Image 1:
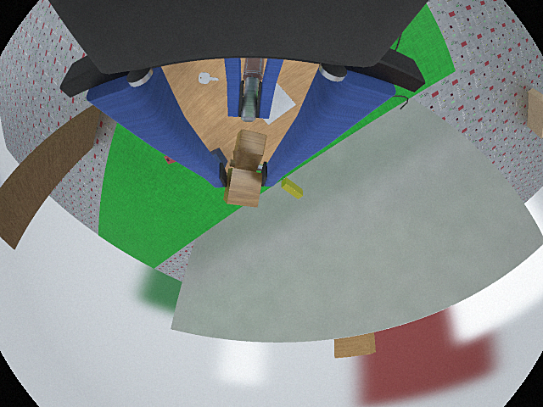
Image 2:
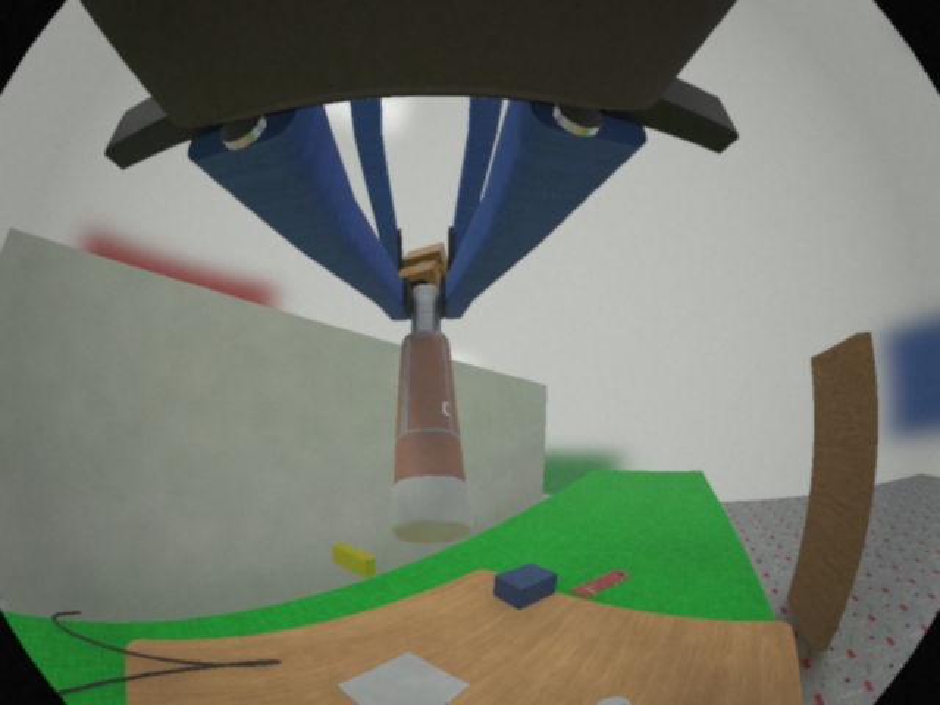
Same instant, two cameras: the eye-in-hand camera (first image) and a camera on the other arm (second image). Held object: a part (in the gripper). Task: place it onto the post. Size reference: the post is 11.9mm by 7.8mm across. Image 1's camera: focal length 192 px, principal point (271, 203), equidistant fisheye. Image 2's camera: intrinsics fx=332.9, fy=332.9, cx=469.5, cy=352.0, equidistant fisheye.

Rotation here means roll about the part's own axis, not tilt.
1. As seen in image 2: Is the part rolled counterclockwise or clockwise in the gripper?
Counterclockwise
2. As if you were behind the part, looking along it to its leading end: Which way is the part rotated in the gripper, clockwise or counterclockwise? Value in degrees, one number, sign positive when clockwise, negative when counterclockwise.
+14
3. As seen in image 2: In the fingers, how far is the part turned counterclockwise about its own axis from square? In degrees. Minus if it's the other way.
+14
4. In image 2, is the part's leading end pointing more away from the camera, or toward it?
Toward
